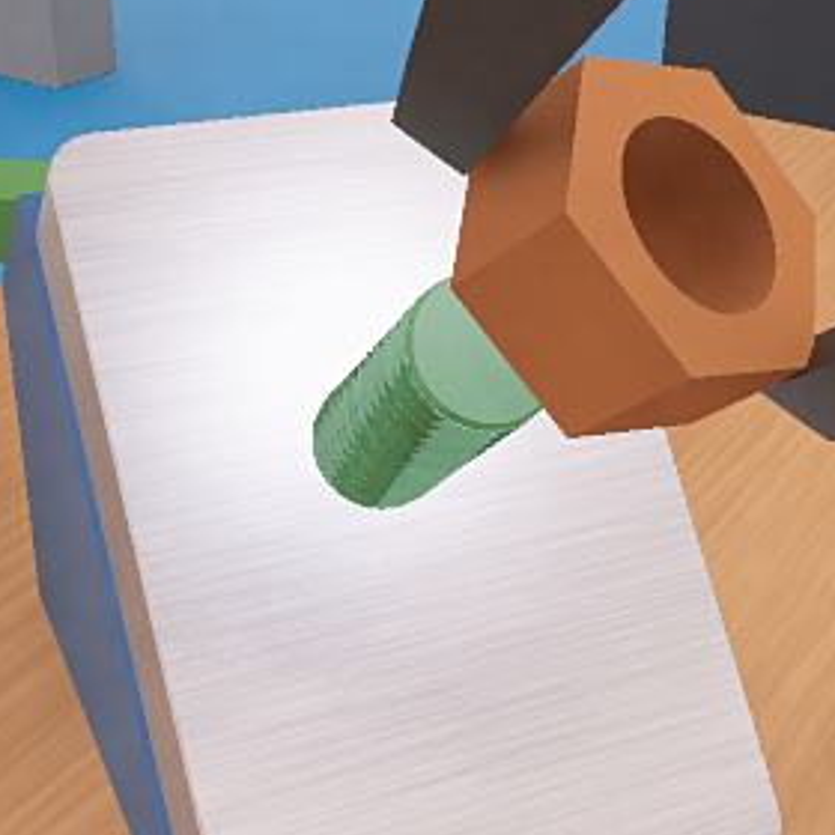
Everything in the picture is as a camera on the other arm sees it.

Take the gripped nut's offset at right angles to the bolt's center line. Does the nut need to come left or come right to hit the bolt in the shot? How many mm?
Left, 1.7 mm
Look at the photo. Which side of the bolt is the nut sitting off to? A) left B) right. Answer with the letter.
B
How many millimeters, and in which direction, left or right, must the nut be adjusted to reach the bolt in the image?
1.7 mm, left
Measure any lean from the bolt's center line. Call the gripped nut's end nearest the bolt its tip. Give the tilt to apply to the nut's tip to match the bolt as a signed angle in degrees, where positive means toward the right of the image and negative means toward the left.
+18°
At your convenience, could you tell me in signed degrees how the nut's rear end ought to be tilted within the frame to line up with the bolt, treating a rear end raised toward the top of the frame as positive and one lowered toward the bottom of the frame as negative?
-7°
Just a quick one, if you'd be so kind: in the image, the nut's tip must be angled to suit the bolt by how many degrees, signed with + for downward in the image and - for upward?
-7°
